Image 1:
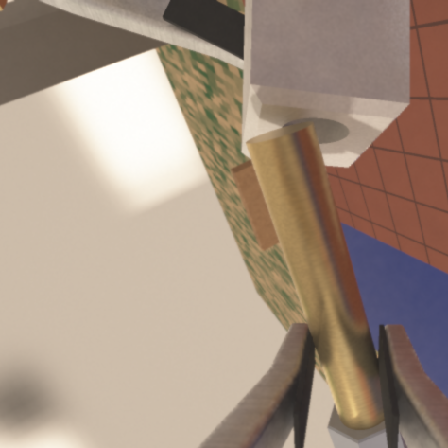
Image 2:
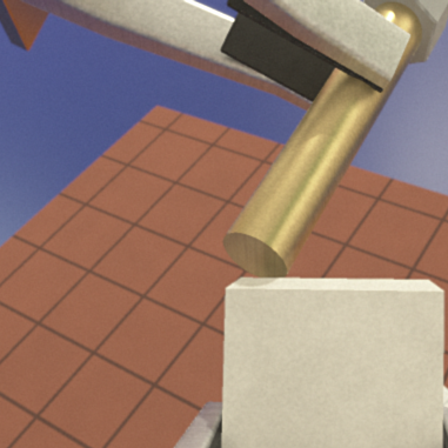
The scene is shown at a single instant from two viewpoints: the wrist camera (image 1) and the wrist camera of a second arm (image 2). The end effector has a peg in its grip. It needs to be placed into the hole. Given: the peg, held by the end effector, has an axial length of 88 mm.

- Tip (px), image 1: (279, 132)
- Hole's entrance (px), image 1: (315, 131)
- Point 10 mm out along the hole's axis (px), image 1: (314, 176)
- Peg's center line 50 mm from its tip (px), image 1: (343, 340)
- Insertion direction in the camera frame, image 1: [0.01, -1.00, 0.06]
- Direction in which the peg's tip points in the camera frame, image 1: [-0.26, -0.87, -0.42]
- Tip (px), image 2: (254, 257)
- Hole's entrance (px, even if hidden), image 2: (305, 287)
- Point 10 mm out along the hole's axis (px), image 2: (306, 239)
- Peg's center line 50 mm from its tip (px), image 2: (358, 90)
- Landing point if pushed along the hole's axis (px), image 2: (254, 280)
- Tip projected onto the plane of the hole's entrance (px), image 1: (279, 110)
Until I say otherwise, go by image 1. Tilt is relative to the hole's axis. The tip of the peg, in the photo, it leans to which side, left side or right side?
left
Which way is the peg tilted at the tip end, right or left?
Left
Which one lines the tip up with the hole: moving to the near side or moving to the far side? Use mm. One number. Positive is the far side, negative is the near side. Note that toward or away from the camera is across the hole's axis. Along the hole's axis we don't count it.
11
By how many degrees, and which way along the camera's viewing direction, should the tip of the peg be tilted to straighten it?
28.3° away from the camera
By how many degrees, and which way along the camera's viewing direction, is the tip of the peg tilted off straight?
28.3° toward the camera
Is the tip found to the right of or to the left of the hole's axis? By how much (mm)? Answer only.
Left, 7 mm
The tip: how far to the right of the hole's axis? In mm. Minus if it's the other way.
-7
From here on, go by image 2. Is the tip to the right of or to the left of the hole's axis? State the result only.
Left
